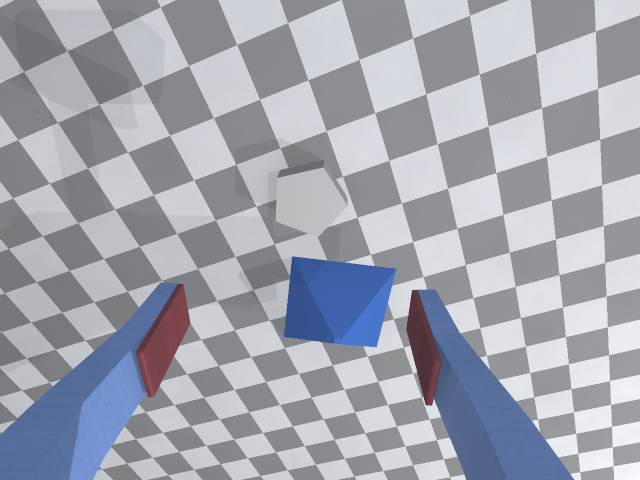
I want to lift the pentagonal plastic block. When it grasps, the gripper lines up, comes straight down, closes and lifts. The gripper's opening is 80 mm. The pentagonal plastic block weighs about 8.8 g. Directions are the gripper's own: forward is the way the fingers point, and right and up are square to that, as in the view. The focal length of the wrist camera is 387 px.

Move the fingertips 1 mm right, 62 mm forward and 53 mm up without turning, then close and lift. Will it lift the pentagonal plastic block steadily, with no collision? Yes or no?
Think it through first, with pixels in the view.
Open fingertips: (218, 121) and (399, 125)
Their height above the table: 5 mm
Way in: clear.
Between the pads: nothing. They close 9 mm to the side of it.
Answer: No

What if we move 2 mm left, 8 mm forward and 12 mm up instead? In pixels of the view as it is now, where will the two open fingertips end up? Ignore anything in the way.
(184, 263) and (402, 269)

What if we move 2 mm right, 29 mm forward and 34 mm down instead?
(222, 324) and (394, 329)

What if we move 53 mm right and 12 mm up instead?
(333, 280) and (566, 286)

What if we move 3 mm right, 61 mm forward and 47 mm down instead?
(241, 305) and (384, 309)

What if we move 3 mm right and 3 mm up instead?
(195, 297) and (419, 303)

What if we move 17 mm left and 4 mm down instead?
(142, 311) and (359, 317)

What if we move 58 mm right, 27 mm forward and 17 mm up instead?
(346, 230) and (547, 235)

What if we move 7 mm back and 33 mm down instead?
(193, 384) and (401, 390)
